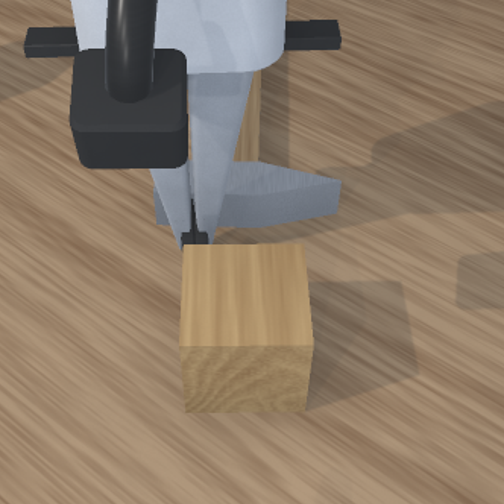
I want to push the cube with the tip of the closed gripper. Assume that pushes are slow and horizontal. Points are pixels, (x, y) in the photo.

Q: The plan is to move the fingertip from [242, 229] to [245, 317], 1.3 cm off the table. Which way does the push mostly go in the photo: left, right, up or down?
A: down

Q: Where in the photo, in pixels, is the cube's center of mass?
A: [244, 328]

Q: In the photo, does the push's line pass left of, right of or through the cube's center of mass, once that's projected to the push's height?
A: Through it

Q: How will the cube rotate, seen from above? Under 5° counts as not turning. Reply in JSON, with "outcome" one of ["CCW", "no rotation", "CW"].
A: {"outcome": "no rotation"}
